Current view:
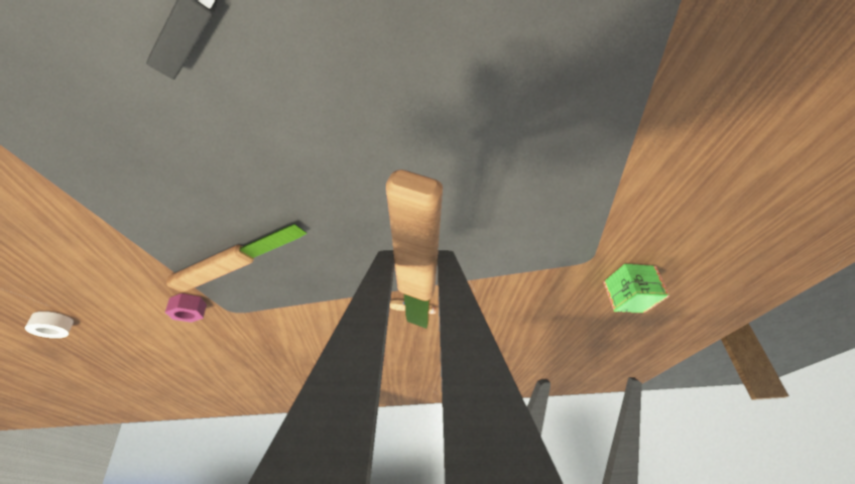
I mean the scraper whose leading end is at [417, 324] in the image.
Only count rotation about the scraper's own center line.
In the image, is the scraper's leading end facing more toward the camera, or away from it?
Away

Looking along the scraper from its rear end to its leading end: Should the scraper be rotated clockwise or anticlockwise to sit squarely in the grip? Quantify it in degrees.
Anticlockwise, 20.4 deg

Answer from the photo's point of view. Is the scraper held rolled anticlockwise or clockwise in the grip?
Clockwise

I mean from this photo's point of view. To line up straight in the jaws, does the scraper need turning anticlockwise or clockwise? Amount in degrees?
Anticlockwise, 20.4 deg
